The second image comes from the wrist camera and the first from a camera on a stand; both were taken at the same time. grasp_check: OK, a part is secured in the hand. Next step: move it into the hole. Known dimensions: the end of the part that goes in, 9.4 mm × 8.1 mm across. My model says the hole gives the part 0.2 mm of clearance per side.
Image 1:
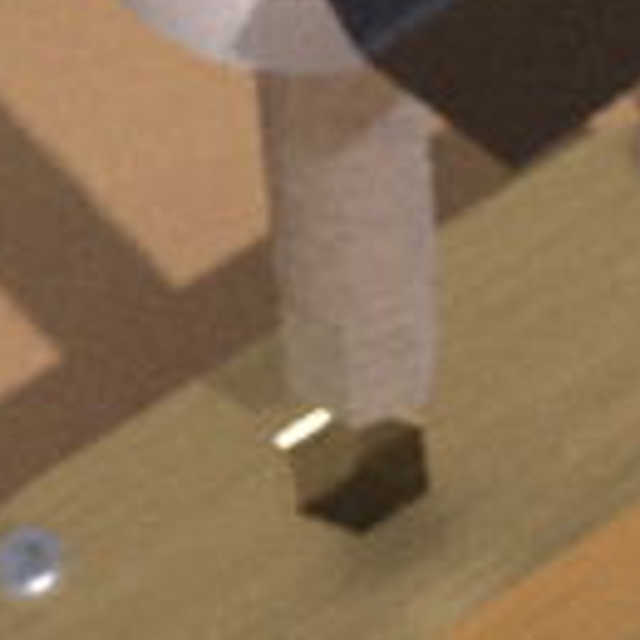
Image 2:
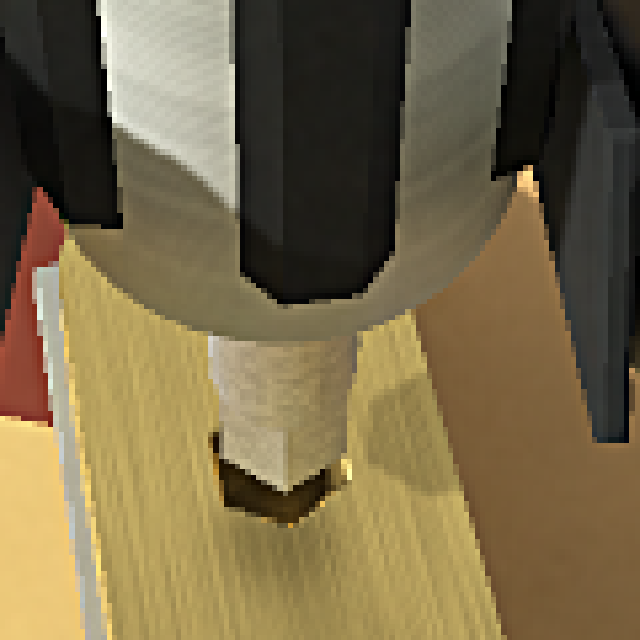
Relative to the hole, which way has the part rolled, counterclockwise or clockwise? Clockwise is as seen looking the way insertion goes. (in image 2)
Clockwise
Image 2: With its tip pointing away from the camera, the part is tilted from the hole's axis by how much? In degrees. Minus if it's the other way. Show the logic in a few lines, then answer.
Tip at (284, 424)
30 mm back along its center line: (283, 197)
If it were straight, that would be at (294, 162)
The difference has a component of 34.3 px towards the camera
At about 15.18 px/mm, that's 34.3 / 15.18 = 2.3 mm
Its tail end leans asin(2.3 / 30) = 4° that way, so its tip points away from the camera
So: 4
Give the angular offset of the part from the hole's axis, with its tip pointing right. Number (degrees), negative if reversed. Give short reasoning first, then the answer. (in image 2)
Tip at (284, 424)
30 mm back along its center line: (283, 197)
If it were straight, that would be at (294, 162)
The difference has a component of 9.9 px left
At about 17.58 px/mm, that's 9.9 / 17.58 = 0.6 mm
Its tail end leans asin(0.6 / 30) = 1° that way, so its tip points right
So: 1
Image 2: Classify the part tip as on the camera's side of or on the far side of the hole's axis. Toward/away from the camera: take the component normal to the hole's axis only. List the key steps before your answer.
Image 2: tip at (284, 424), hole at (278, 455)
Image 1: tip at (363, 372), hole at (355, 464)
Let g be the gap along the axis, d the offset away from image 2's camera, and s the offset to the right in image 2
s ≈ 0.3 mm
In image 2 it looks 1.9 mm out along the axis: 0.46 g + 0.89 d = 1.9
In image 1 it looks 5.1 mm out along the axis: 0.62 g - 0.14 d + 0.77 s = 5.1
Solving: g = 7.5 mm, d = -1.7 mm
So: Camera's side
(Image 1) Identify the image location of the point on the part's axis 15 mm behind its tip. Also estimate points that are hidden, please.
(349, 201)
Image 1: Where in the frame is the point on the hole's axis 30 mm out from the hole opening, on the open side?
(284, 127)
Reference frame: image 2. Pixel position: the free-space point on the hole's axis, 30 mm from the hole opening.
(287, 210)
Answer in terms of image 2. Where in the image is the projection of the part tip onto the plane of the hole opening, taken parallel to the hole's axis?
(282, 479)
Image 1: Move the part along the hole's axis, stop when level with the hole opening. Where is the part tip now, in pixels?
(379, 451)
